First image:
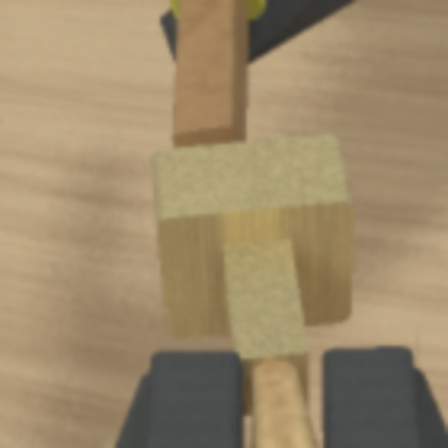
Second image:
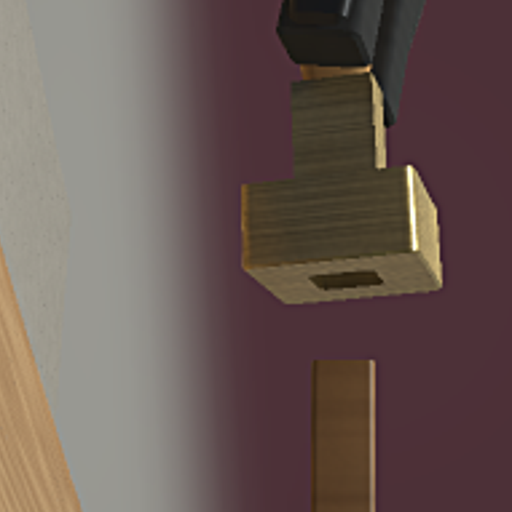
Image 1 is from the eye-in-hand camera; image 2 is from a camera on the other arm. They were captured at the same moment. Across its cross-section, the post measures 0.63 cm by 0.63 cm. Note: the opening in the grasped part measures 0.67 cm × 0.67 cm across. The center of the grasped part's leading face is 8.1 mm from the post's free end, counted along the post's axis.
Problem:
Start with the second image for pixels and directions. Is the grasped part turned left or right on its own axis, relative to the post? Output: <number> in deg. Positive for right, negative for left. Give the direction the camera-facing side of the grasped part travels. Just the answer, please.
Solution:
-12

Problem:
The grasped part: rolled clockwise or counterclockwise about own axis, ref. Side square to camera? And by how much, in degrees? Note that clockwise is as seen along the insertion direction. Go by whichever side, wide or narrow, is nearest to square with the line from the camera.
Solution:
clockwise, 11°

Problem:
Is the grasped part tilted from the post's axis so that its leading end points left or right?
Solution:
right

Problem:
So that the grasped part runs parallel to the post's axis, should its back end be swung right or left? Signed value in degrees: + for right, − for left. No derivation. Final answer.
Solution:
3

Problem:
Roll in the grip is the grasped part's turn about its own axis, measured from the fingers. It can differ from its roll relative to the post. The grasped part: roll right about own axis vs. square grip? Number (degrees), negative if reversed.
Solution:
0

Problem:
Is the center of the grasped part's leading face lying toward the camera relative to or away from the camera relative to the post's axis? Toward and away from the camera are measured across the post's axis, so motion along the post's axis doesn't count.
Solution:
toward

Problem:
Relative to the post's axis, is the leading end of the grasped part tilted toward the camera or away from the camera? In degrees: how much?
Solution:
away, 5°

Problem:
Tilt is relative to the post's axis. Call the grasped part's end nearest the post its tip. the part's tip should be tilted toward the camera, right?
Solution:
yes
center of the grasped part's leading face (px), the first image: [247, 203]
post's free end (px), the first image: [209, 152]
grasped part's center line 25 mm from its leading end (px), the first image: [279, 424]
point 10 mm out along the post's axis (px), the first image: [207, 227]
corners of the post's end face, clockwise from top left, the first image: [169, 135], [233, 124], [248, 169], [186, 179]
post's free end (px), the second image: [343, 368]
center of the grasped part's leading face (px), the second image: [346, 280]
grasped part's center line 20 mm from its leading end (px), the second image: [337, 95]
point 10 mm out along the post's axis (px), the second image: [343, 275]
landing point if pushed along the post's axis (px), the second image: [346, 358]
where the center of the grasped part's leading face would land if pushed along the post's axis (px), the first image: [247, 143]
